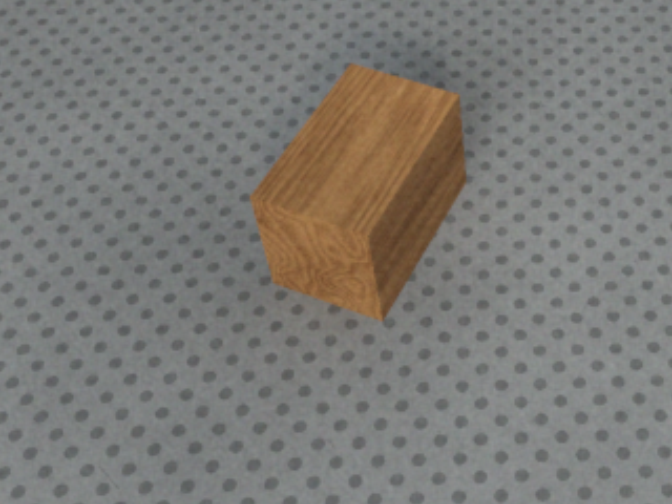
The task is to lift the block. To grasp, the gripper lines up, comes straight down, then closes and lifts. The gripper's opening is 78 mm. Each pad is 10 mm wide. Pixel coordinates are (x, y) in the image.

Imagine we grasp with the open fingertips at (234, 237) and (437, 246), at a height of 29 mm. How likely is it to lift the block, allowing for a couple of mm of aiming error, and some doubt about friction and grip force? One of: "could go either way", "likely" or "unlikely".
likely
